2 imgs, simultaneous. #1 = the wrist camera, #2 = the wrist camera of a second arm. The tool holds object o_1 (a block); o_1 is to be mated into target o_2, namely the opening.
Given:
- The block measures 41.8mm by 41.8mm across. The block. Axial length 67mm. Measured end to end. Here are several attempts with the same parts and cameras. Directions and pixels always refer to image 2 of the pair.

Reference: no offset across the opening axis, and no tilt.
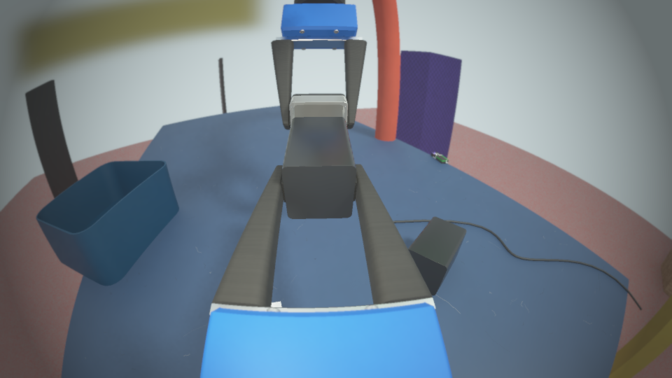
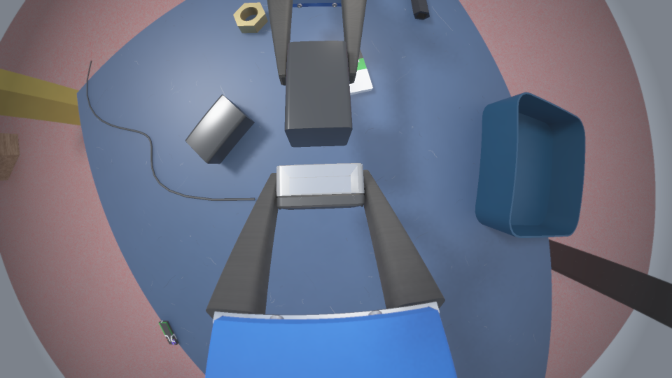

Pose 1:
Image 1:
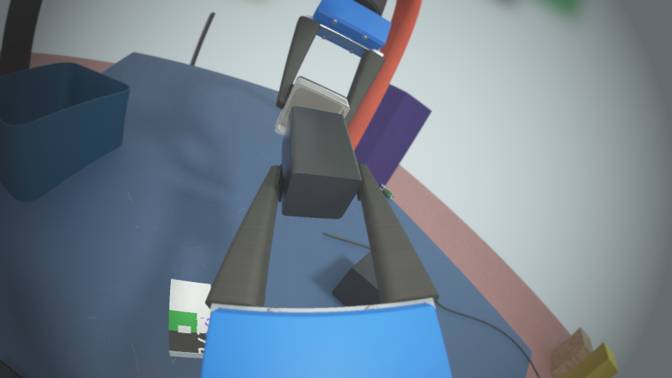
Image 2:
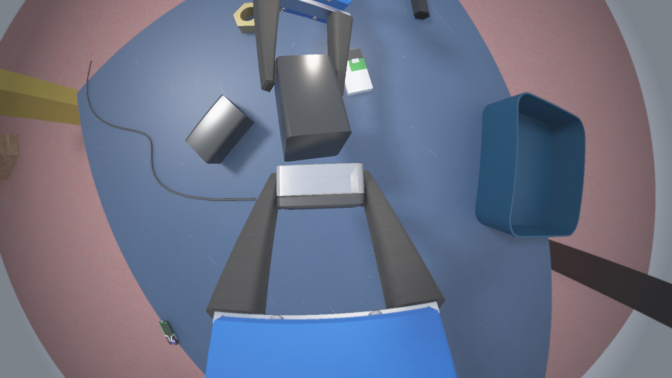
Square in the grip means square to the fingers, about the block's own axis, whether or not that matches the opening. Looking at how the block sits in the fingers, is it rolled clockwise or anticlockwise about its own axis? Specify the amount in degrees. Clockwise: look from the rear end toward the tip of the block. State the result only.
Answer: clockwise, 16°

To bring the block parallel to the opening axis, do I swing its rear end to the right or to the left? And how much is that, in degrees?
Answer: right, 9°

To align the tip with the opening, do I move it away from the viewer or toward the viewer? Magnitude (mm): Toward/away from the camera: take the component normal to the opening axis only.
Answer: toward, 2.4 mm

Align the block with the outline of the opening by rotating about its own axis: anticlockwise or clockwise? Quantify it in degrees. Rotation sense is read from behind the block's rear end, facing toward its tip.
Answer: clockwise, 11°

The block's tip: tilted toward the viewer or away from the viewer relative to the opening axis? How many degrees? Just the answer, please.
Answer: toward, 7°

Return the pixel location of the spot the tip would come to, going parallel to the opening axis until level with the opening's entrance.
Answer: (316, 172)

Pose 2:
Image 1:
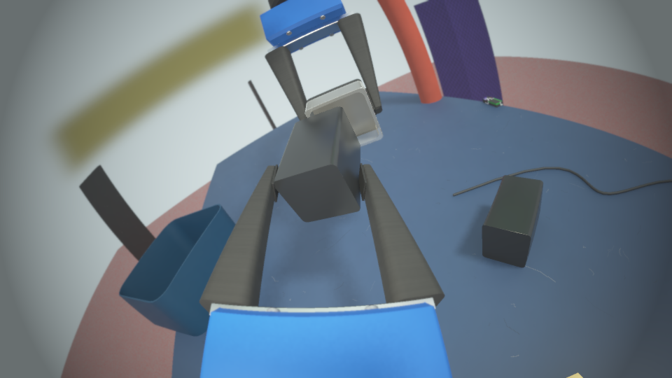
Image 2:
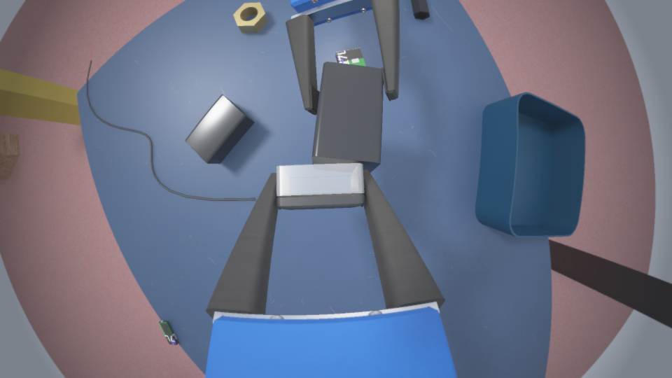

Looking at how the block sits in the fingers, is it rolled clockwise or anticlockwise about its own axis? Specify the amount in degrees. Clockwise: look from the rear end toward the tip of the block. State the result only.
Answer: anticlockwise, 26°

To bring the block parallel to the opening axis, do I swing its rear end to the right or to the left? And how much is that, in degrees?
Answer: left, 7°

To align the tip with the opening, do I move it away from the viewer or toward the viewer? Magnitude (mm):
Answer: toward, 1.9 mm

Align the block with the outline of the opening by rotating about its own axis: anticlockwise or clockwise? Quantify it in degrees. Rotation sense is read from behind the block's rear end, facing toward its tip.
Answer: 0°

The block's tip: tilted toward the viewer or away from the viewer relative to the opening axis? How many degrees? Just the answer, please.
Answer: toward, 1°

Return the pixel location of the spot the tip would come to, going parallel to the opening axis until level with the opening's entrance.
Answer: (343, 171)

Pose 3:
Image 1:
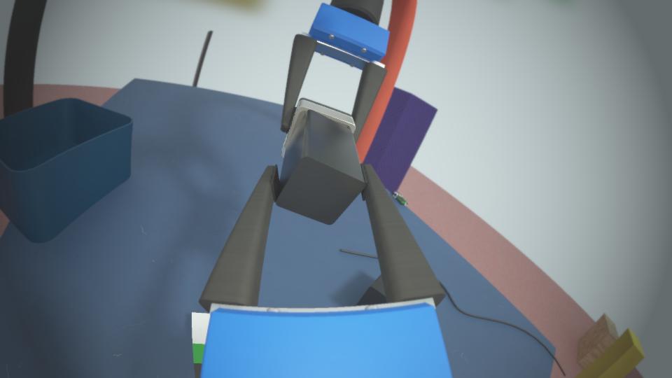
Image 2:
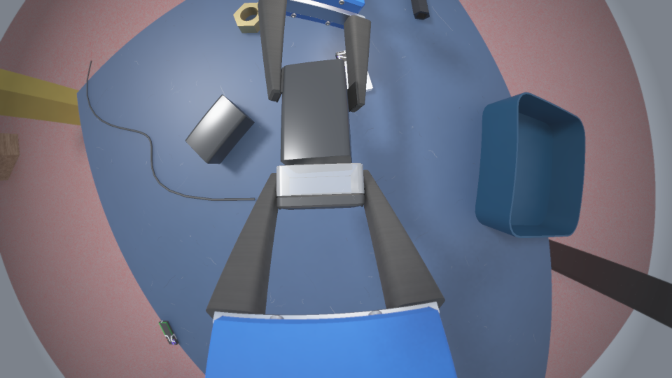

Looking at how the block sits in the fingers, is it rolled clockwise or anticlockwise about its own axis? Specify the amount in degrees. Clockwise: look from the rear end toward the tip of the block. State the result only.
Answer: clockwise, 30°

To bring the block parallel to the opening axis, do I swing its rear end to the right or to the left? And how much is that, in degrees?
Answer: 0°

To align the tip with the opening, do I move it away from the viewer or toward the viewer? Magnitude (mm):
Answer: away, 3.0 mm

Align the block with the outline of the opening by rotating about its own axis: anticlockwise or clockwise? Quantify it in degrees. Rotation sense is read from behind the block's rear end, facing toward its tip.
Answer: anticlockwise, 9°

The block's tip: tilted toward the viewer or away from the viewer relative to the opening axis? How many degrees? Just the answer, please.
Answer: toward, 2°

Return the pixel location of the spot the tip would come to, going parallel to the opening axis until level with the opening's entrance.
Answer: (319, 170)
